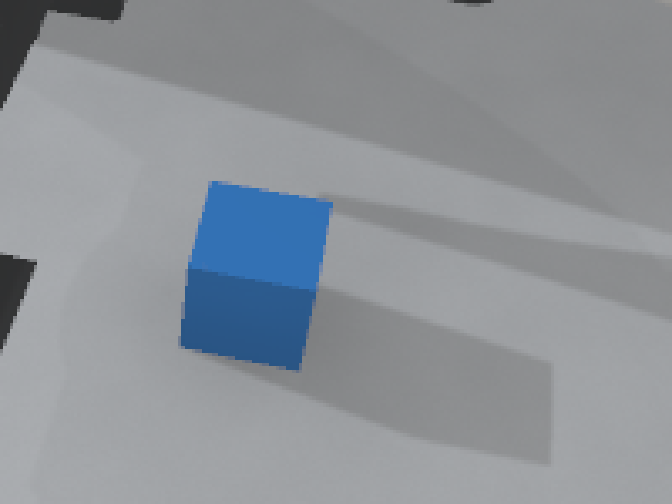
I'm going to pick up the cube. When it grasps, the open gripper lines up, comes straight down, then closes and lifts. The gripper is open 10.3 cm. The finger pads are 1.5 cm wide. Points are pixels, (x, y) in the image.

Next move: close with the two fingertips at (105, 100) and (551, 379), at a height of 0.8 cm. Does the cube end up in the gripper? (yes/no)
no
